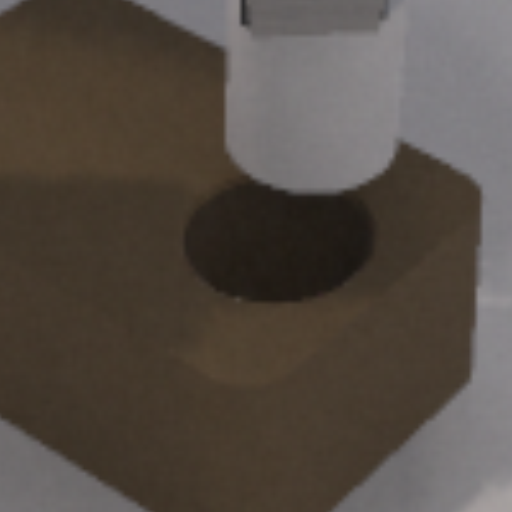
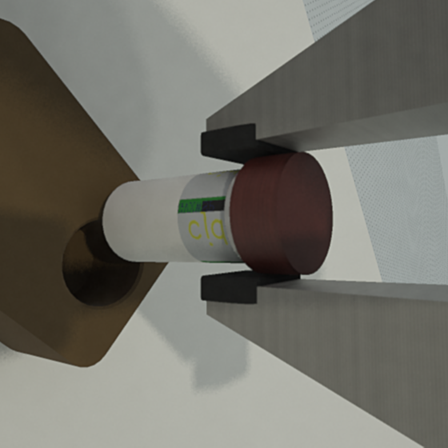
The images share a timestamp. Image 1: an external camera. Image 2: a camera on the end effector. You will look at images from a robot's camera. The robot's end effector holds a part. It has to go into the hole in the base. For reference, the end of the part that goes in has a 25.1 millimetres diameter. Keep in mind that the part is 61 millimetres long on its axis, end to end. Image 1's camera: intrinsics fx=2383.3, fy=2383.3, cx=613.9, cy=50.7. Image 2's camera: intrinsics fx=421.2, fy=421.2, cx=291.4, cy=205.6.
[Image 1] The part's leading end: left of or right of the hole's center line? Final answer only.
right
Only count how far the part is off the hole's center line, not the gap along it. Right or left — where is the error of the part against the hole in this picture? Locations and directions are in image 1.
Right
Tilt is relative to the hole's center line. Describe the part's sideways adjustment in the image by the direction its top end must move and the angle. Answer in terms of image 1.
Left, 2°
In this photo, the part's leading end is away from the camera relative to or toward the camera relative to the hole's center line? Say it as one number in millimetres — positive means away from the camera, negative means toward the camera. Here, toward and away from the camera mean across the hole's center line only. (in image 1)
12.9
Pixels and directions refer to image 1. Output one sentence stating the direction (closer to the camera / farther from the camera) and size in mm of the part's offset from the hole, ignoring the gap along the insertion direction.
The part is 12.9 mm farther from the camera.
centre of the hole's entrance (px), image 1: (277, 234)
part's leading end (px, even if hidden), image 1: (311, 143)
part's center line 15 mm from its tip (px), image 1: (315, 62)
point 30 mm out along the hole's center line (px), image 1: (276, 70)
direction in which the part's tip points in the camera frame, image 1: [-0.11, 0.80, 0.59]
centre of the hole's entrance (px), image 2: (106, 262)
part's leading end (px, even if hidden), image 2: (135, 221)
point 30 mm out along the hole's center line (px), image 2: (175, 264)
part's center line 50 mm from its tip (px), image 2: (269, 214)
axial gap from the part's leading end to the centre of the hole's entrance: 6.4 mm
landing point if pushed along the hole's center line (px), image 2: (122, 221)
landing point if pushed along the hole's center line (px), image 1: (311, 176)
